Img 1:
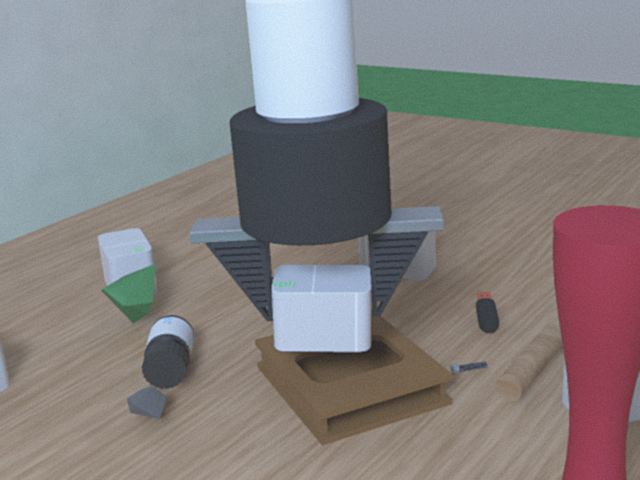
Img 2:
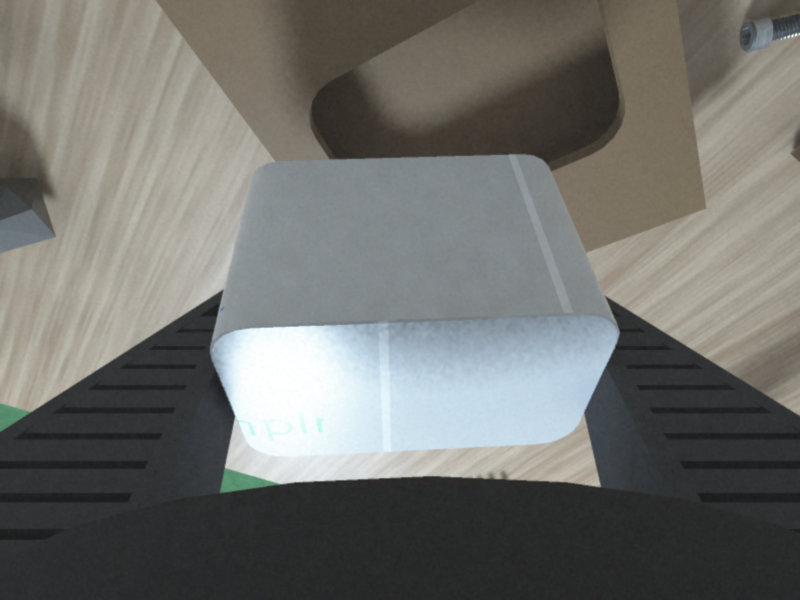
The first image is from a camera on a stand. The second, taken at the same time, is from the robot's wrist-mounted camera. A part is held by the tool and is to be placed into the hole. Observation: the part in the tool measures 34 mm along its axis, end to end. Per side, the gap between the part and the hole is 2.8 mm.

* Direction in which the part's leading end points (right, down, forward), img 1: [0.02, 0.90, 0.43]
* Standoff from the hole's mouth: 20.0 mm
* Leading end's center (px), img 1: (323, 335)
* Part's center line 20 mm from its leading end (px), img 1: (322, 302)
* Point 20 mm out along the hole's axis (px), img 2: (479, 174)
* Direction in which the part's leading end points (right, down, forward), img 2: [-0.05, -0.73, 0.68]
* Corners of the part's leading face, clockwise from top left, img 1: (278, 320), (370, 320), (370, 351), (273, 351)
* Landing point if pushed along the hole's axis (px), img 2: (400, 174)

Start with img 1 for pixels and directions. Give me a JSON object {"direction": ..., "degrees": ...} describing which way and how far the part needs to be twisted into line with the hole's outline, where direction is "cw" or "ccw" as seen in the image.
{"direction": "ccw", "degrees": 27}
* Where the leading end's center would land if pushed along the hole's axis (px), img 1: (325, 369)

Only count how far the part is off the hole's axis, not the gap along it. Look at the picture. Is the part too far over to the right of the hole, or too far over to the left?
left

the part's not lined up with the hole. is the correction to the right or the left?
to the right
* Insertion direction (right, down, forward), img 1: [0.06, 0.93, 0.37]
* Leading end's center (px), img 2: (401, 233)

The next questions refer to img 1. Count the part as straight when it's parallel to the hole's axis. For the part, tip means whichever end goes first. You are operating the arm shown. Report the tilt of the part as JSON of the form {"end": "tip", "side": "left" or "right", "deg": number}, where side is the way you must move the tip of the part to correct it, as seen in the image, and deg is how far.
{"end": "tip", "side": "right", "deg": 2}
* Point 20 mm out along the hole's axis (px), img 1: (347, 324)
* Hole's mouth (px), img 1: (349, 357)

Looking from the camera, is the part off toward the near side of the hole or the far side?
Near side
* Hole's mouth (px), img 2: (467, 120)

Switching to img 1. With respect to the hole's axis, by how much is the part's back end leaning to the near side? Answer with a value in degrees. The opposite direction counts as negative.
4

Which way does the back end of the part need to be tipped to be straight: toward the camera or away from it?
The back end needs to be tipped away from the camera.

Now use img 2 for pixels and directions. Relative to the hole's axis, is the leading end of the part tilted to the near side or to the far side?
Near side

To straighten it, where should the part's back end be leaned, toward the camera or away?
It should be leaned toward the camera.
